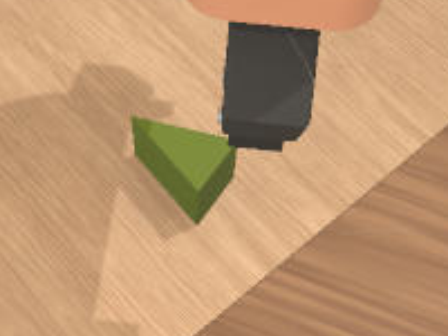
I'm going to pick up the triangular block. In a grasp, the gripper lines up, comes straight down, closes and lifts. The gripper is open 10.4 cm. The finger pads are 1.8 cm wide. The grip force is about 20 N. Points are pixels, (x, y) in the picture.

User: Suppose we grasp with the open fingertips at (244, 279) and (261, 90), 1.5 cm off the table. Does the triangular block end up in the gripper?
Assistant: No
